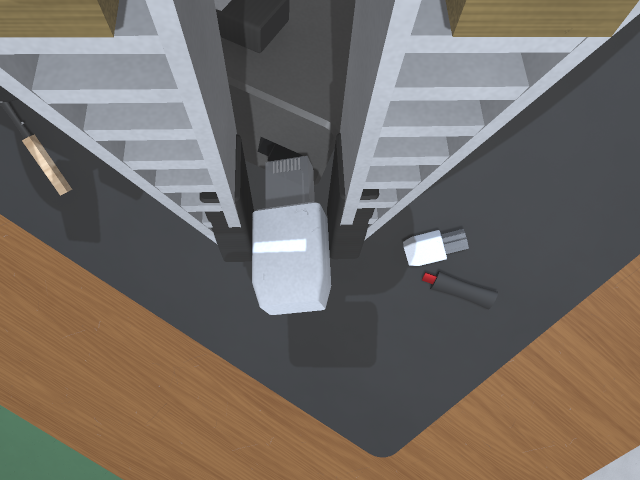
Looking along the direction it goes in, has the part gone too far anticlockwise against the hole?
Yes

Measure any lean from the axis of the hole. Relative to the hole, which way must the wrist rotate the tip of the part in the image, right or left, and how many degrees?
Right, 23 degrees

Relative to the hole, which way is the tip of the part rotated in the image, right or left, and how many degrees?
Left, 23 degrees

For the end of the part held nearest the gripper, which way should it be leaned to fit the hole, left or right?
left

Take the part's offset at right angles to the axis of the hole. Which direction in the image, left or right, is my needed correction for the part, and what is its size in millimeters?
Left, 4 mm

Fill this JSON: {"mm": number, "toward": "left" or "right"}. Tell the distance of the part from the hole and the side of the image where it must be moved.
{"mm": 4, "toward": "left"}

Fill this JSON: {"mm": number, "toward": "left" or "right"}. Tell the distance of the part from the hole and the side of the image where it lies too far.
{"mm": 4, "toward": "right"}
